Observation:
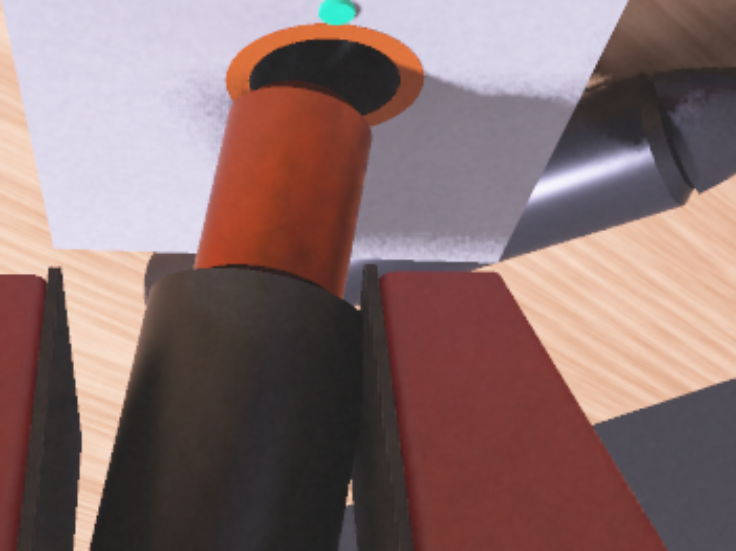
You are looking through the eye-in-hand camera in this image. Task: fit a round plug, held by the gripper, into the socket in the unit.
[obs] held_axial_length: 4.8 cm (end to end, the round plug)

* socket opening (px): (324, 82)
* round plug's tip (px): (303, 109)
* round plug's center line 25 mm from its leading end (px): (223, 503)
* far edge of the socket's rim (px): (323, 121)
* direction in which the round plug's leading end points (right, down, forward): [0.19, -0.92, 0.33]
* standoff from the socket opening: 2.0 mm
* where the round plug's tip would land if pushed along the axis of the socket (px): (303, 81)
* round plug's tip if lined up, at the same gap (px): (324, 110)
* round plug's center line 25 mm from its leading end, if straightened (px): (302, 511)
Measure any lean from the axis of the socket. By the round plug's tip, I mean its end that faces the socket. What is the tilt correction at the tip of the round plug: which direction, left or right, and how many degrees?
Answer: Left, 10°
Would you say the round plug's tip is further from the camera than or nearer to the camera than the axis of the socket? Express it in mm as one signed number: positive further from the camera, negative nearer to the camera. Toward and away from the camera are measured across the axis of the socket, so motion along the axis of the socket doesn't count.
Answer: -0.1
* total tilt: 10°
